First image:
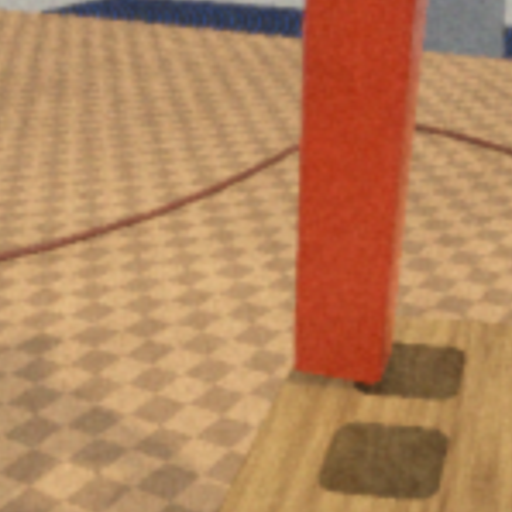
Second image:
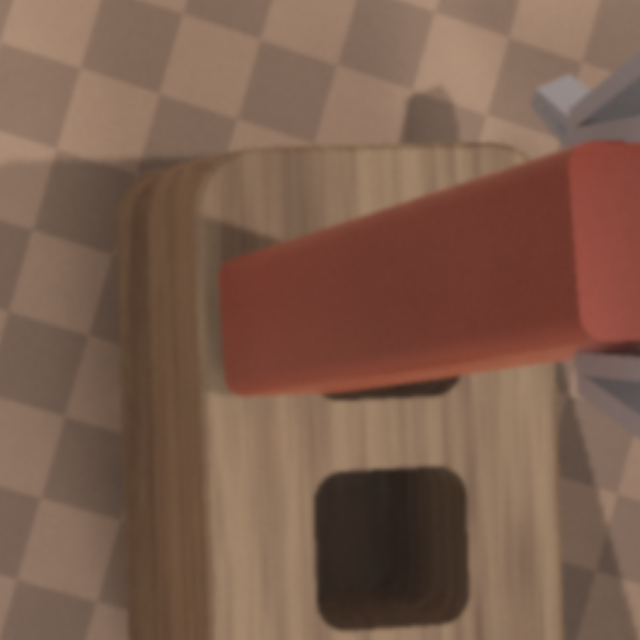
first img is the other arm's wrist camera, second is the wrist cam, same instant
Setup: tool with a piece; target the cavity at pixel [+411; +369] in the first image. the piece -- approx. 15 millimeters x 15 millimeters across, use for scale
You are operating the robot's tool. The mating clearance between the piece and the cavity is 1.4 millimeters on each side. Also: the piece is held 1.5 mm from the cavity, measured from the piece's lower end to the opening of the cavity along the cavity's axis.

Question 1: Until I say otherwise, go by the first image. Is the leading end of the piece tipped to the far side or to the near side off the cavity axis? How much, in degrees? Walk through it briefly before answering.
If it were straight, the piece would be seen about 59° from end-on
It's seen about 64° from end-on
Its back end leans 64 - 59 = 5° to the far side, so its leading end points to the near side
=> 5° to the near side
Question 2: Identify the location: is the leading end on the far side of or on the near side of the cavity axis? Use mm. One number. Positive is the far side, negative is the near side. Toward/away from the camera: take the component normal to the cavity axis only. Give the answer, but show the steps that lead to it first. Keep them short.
The first image: leading end at x=343, y=358, cavity at x=411, y=369
The second image: leading end at x=286, y=326, cavity at x=384, y=318
Let g be the gap along the axis, d the offset away from the first image's camera, and s the offset to the right in the first image
s ≈ -11.6 mm
In the first image it looks 2.0 mm out along the axis: 0.85 g + 0.52 d + 0.02 s = 2.0
In the second image it looks 1.4 mm across the axis (down is positive): -0.96 d - 0.29 s = 1.4
Solving: g = 1.4 mm, d = 2.0 mm
=> +2.0
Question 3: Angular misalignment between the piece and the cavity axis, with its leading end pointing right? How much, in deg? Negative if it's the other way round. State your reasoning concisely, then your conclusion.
Leading end at x=343, y=358
50 mm back along its center line: x=365, y=33
If it were straight, that would be at x=323, y=37
The difference has a component of 41.4 px right
At about 7.29 px/mm, that's 41.4 / 7.29 = 5.7 mm
Its back end leans asin(5.7 / 50) = 7° that way, so its leading end points left
=> -7
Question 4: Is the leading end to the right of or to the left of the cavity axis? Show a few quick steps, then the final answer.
Leading end at x=343, y=358, cavity at x=411, y=369
Gap along the axis ≈ 1.5 mm
Pushed straight in, it lands at x=344, y=365
Its miss has a component of 66.9 px left
Scale that way ≈ 5.78 px/mm
Offset = 66.9 / 5.78 = 11.6 mm
=> left
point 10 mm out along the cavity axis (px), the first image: x=411, y=317
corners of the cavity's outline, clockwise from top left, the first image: x=370, y=340, x=468, y=347, x=456, y=402, x=349, y=393
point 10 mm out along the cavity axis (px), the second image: x=415, y=320
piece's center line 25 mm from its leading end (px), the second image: x=378, y=304
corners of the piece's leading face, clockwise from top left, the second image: x=217, y=259, x=345, y=255, x=354, y=391, x=225, y=397
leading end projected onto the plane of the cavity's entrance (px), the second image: x=282, y=325
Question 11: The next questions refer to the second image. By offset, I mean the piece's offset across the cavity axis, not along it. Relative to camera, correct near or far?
Far
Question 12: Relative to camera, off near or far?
Near
